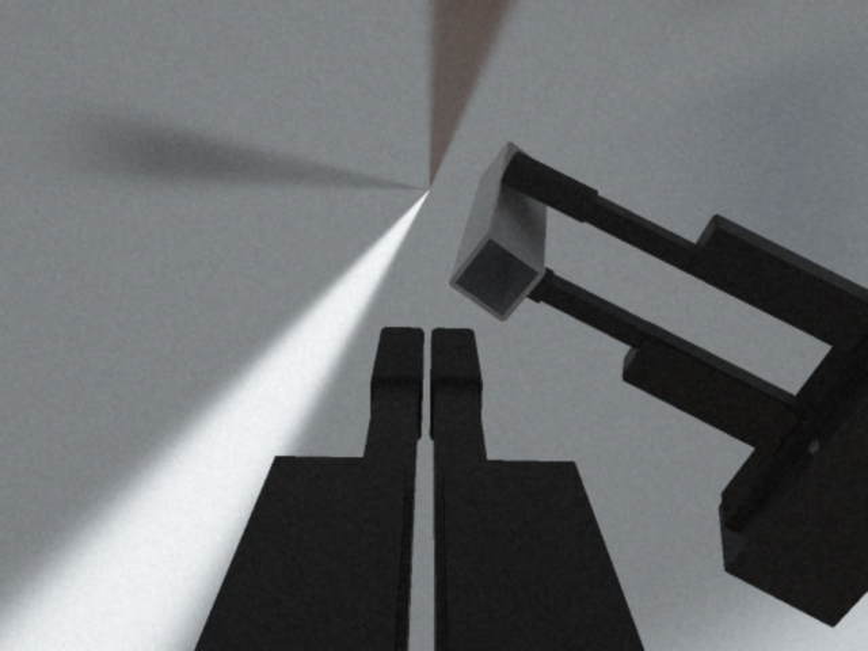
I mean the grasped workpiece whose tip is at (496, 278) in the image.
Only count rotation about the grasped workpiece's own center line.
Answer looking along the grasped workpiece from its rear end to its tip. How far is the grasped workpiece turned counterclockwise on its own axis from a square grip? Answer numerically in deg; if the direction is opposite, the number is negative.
12
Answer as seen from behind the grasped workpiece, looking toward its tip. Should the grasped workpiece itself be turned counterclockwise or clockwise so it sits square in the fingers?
clockwise
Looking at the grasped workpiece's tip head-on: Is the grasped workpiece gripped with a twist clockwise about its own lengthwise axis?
yes
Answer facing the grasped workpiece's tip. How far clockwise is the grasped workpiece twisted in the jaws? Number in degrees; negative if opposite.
12
